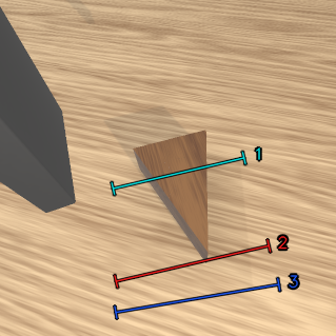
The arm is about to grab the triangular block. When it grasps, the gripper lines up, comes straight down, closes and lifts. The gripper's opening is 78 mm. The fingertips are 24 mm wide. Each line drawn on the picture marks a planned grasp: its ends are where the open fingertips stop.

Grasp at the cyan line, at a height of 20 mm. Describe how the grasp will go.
It's held firmly, and lifts cleanly.
